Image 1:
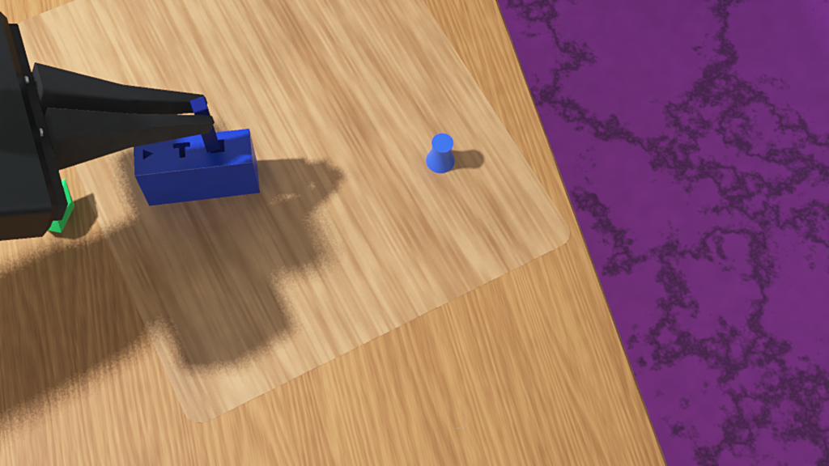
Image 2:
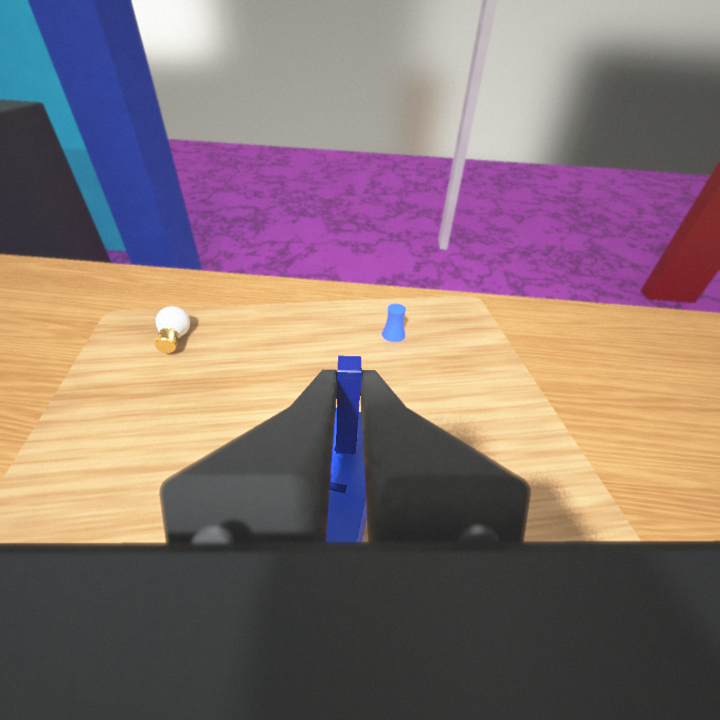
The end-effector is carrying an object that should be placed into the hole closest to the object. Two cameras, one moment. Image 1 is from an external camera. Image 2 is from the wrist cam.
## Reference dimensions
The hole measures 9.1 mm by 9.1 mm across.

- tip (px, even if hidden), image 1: (212, 145)
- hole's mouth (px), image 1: (217, 146)
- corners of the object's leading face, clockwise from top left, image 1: (204, 142), (216, 138), (219, 148), (207, 152)
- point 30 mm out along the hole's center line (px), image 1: (209, 122)
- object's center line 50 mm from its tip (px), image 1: (199, 105)
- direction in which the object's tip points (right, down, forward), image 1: [-0.03, 0.39, 0.92]
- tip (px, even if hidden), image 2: (345, 445)
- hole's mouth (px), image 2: (345, 444)
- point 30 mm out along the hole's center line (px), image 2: (346, 400)
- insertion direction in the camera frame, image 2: [-0.04, 0.74, 0.67]
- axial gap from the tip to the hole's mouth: 2.9 mm
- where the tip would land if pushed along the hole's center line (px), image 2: (345, 449)
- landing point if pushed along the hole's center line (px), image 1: (212, 147)
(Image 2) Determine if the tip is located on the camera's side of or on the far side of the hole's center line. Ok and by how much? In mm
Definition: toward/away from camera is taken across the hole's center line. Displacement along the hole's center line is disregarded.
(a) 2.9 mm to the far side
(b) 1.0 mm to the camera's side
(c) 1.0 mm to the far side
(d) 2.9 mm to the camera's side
d
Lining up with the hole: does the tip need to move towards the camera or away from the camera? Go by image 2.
away
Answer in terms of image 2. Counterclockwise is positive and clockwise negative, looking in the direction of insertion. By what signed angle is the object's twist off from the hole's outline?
+13°
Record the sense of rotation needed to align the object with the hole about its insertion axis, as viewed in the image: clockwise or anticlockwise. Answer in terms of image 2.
clockwise
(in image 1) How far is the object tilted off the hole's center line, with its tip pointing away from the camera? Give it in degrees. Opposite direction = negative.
+1
